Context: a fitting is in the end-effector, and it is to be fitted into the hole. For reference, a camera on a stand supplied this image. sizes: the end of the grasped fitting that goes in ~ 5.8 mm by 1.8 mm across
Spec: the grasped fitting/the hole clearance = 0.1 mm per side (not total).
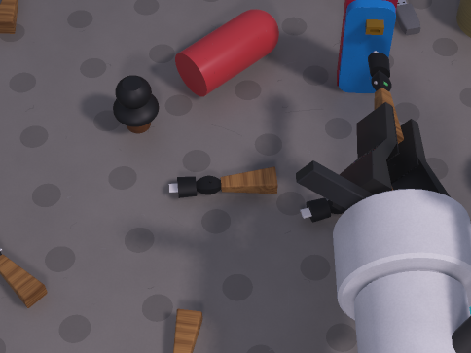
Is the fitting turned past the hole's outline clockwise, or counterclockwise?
clockwise
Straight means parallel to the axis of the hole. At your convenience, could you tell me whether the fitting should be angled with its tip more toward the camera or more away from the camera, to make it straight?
Toward
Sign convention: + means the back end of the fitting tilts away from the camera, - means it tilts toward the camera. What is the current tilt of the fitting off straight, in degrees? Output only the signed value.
-3
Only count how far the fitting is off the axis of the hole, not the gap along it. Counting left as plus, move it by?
1 mm
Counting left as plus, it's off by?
-1 mm
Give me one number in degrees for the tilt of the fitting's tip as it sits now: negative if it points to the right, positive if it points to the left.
+3°
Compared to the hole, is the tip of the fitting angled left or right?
Left.
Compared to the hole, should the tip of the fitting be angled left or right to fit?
Right.
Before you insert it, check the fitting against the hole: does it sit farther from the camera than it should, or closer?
Closer
